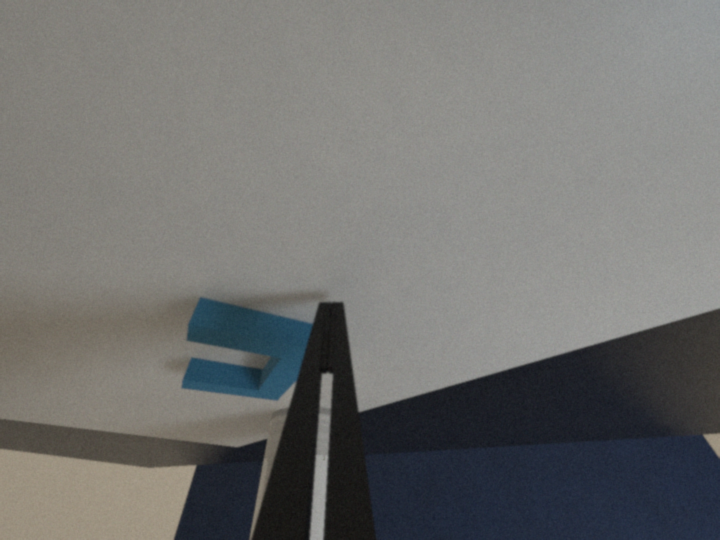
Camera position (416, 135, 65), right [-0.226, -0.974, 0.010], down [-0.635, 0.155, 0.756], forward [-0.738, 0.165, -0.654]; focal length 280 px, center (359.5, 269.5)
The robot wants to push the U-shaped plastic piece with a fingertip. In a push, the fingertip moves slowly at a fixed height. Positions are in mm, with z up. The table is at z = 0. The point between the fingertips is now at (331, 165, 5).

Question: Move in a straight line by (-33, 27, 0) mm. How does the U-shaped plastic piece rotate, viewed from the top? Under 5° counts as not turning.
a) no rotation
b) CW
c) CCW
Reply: b
